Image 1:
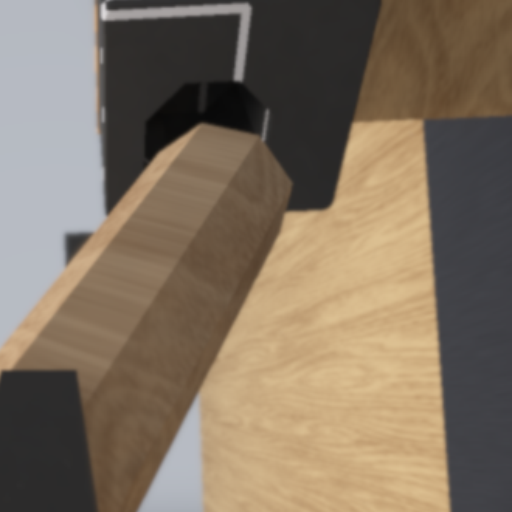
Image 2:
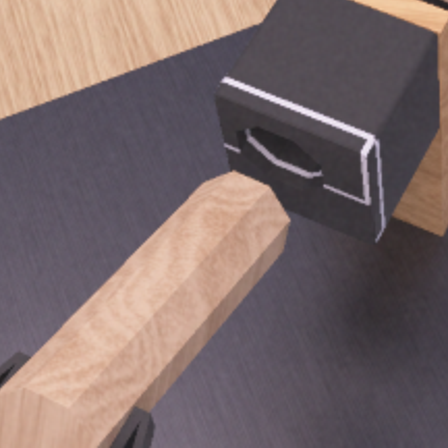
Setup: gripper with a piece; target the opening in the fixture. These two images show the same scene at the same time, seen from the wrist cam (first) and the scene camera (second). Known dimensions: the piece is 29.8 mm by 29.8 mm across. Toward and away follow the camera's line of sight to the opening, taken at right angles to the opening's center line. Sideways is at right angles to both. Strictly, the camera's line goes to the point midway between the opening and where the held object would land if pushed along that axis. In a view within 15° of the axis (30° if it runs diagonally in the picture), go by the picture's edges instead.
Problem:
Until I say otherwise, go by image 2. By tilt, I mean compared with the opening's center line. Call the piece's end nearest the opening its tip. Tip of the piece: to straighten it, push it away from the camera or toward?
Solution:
Toward
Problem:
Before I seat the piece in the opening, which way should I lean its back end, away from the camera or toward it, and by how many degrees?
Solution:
Away from the camera, by 25 degrees.
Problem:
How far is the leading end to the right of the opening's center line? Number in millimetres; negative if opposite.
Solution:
-0.1
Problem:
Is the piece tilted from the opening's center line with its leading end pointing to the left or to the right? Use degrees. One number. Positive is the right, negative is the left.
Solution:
+7
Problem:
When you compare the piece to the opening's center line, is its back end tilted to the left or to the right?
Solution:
Left
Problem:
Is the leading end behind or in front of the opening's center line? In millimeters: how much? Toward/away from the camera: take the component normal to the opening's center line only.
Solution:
0.1 mm behind
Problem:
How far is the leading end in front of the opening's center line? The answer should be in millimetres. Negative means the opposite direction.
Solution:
-0.1
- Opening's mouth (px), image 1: (206, 142)
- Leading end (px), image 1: (219, 192)
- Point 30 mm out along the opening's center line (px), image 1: (224, 210)
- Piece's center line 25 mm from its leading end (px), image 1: (181, 252)
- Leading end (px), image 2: (243, 216)
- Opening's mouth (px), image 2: (279, 158)
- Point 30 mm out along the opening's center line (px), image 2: (231, 236)
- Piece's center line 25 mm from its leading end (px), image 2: (202, 261)
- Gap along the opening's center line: 22.5 mm
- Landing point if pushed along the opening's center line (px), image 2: (279, 158)
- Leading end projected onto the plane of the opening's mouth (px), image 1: (206, 143)
